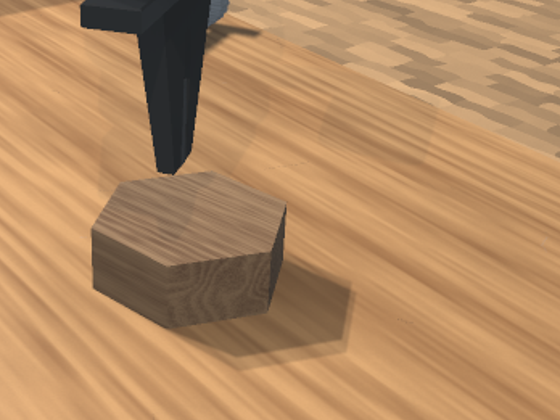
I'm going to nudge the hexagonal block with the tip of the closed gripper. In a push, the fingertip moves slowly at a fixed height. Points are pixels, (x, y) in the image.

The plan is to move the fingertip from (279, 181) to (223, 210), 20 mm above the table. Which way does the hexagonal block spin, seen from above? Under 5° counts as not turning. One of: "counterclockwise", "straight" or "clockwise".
straight
